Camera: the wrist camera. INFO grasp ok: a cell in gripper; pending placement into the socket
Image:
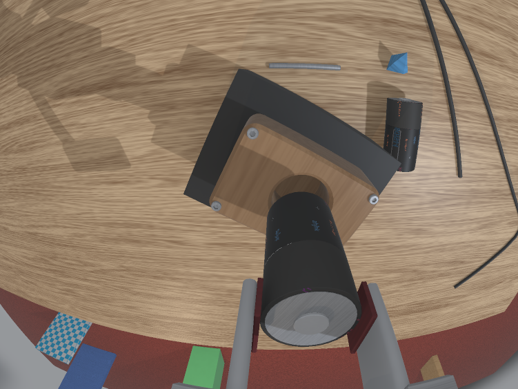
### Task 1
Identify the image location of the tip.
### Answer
(299, 220)

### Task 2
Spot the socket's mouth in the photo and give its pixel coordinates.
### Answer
(300, 203)

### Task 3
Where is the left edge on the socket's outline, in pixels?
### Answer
(272, 208)

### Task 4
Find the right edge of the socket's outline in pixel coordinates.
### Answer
(329, 198)

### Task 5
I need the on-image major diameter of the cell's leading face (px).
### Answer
65

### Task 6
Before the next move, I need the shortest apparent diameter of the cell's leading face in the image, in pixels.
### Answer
55

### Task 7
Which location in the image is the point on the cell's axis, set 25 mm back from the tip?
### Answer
(303, 252)

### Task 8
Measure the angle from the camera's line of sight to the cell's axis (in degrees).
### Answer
33

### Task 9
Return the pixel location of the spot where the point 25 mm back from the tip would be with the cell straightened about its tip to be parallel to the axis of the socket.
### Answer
(303, 252)

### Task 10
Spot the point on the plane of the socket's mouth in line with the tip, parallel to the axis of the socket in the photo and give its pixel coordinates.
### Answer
(297, 203)

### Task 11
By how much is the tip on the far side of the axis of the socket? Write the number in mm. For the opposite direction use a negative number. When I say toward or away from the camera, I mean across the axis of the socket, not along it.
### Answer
-0.6

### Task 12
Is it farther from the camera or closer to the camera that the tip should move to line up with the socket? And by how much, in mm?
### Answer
0.6 mm farther
